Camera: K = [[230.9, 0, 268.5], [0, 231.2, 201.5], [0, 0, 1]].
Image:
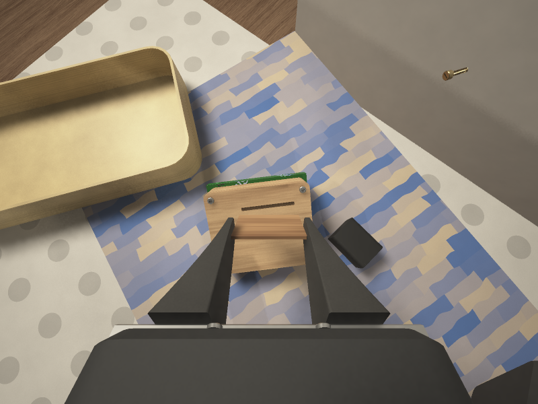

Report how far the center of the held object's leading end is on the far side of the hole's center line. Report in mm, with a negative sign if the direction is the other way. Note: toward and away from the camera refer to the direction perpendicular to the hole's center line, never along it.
1.6
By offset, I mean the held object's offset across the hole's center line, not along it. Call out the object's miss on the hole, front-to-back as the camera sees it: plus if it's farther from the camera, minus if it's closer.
+1.6 mm
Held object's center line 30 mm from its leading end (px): (268, 233)
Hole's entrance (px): (267, 206)
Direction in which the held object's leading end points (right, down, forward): [0.00, -0.26, 0.97]
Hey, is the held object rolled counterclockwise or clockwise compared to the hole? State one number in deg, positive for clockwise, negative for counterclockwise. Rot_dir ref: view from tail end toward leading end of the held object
7
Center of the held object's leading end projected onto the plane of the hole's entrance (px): (268, 208)
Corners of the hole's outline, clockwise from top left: (241, 207), (294, 201), (294, 204), (241, 211)
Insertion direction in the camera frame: [-0.03, -0.24, 0.97]
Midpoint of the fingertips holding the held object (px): (269, 224)
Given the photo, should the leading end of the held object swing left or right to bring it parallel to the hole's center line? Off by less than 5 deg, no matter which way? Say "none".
none
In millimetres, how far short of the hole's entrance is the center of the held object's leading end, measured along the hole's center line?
Hard to tell from nearly end-on: roughly 10 to 29 mm. A look from the side would help.
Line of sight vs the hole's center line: 15 deg
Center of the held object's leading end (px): (268, 216)
